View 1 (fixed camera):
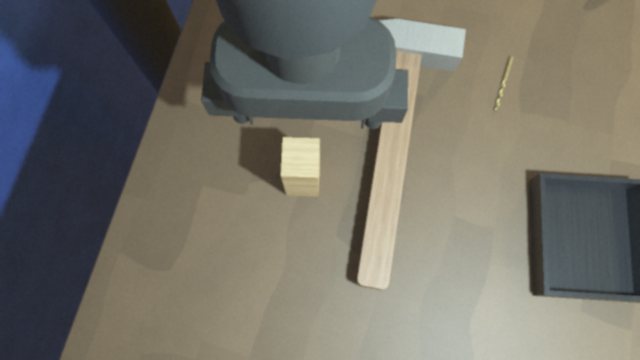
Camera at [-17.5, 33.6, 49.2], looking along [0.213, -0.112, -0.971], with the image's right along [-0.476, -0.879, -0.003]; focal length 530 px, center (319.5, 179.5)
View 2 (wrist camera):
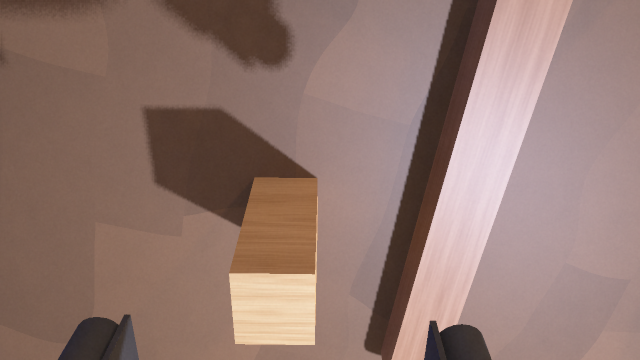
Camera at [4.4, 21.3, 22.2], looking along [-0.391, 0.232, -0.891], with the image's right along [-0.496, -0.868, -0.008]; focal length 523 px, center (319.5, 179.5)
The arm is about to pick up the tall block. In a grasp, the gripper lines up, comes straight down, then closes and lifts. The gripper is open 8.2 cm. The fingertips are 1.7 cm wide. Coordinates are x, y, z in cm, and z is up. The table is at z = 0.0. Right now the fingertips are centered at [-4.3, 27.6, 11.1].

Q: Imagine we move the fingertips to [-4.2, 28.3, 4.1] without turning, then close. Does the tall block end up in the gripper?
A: Yes

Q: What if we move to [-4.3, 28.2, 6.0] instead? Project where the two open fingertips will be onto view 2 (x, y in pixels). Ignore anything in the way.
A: [167, 243] and [387, 247]

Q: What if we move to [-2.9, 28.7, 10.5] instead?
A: [83, 300] and [368, 306]
